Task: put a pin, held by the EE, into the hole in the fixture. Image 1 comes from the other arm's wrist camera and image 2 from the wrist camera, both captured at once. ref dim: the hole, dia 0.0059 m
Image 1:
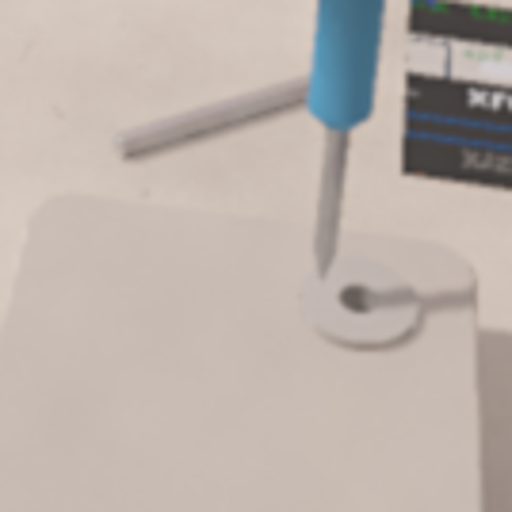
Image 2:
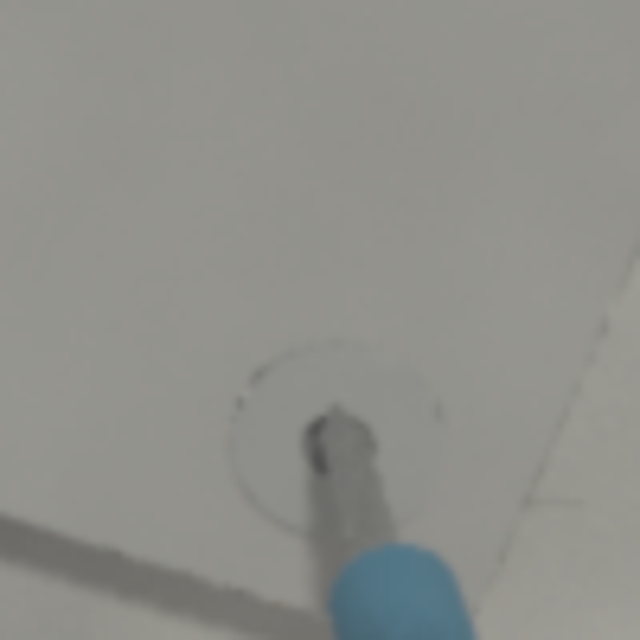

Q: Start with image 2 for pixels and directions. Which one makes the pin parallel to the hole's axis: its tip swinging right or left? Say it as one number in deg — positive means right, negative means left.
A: 13

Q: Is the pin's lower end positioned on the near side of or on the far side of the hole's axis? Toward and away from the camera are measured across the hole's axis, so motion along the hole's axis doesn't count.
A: near side

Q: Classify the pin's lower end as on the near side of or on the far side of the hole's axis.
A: near side

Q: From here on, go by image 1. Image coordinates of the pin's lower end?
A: x=321, y=280

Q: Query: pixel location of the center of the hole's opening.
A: x=359, y=298

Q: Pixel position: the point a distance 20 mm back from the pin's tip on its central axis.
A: x=335, y=155

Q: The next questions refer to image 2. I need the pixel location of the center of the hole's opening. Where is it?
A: x=337, y=446

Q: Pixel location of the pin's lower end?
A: x=332, y=404

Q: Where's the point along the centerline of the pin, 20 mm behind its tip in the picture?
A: x=376, y=544

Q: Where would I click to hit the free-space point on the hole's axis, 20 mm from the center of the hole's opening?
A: x=316, y=581

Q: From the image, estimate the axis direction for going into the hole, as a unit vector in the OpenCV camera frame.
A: [0.01, -0.53, 0.85]

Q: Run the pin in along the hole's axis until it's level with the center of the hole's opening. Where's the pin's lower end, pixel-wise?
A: x=337, y=376

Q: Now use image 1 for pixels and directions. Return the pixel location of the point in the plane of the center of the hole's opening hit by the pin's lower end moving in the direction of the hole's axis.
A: x=317, y=303
